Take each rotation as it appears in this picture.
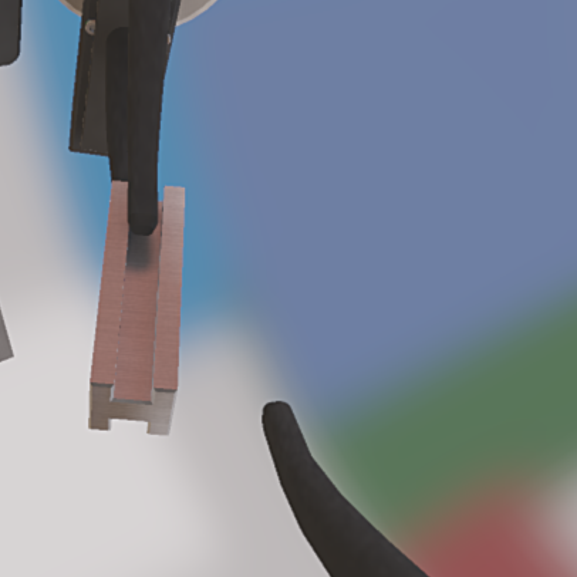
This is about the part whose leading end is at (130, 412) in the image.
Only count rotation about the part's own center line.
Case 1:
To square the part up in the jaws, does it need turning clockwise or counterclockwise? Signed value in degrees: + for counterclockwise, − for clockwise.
-5
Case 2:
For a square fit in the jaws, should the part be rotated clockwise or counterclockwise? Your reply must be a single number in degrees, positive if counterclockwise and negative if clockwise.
-5
